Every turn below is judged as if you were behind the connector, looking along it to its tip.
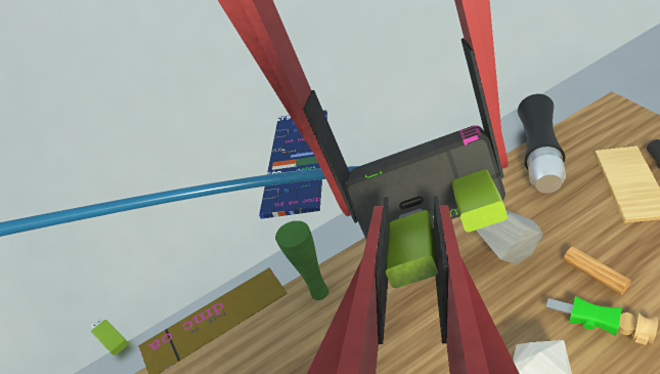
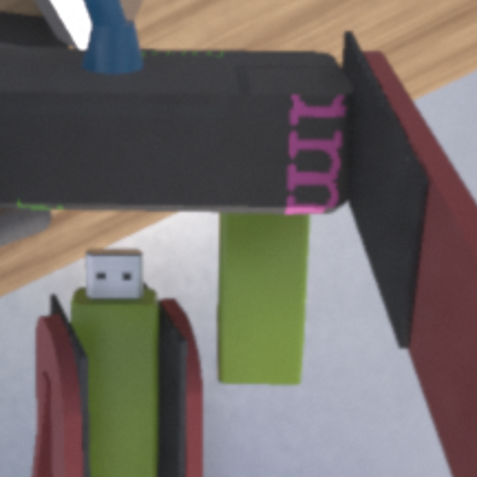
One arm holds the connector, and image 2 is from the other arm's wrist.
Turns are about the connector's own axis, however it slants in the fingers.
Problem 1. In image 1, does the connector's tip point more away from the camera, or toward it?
away
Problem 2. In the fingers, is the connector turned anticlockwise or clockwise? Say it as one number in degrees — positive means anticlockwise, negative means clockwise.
20
